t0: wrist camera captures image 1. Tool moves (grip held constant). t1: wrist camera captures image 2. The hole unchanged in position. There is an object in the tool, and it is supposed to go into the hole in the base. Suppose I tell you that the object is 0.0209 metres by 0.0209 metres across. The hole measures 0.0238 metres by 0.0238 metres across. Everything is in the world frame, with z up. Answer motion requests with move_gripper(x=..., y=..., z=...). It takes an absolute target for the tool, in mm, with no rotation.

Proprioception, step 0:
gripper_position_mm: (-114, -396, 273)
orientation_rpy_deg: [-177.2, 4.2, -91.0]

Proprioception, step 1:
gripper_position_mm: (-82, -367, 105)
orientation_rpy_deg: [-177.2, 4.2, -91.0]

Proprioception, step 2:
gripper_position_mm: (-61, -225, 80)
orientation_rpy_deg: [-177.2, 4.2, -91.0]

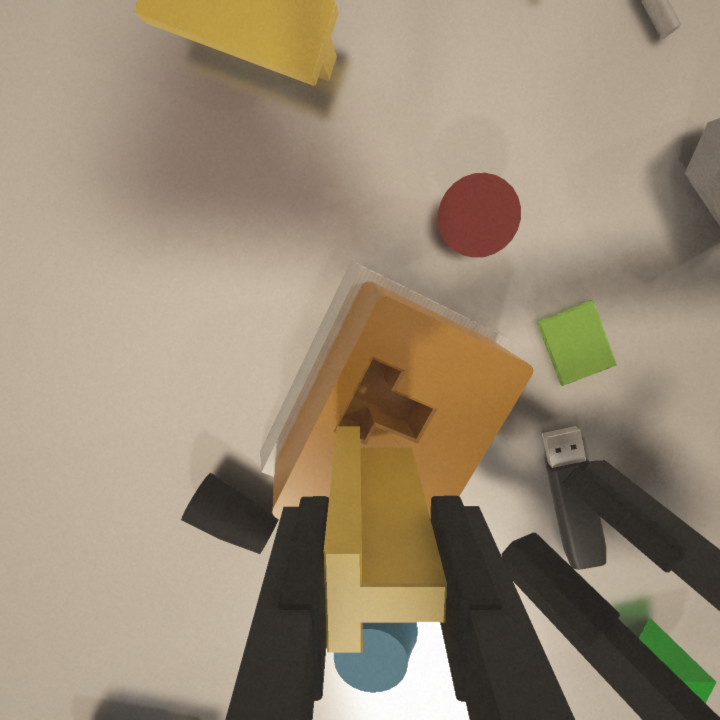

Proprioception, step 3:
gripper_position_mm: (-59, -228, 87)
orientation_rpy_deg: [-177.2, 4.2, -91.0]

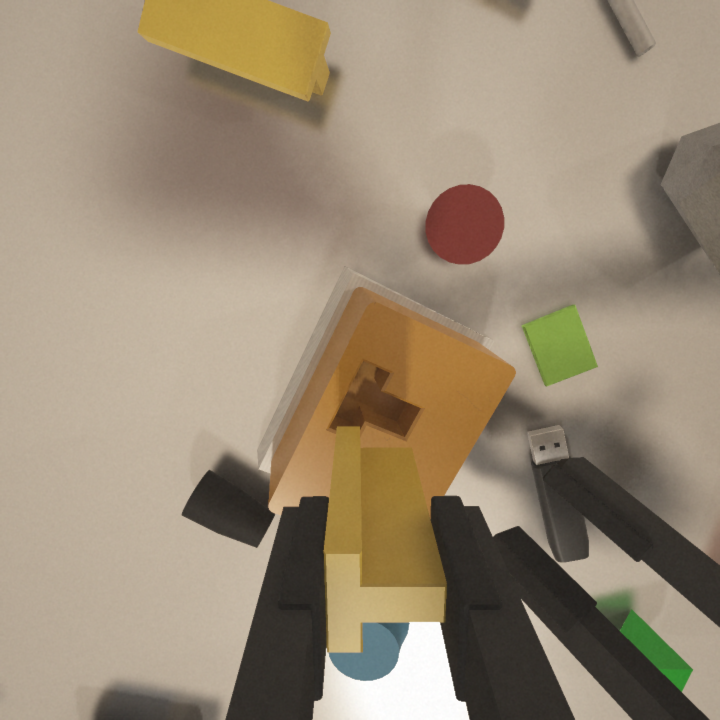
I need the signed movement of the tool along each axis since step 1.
(23, 139, -18)
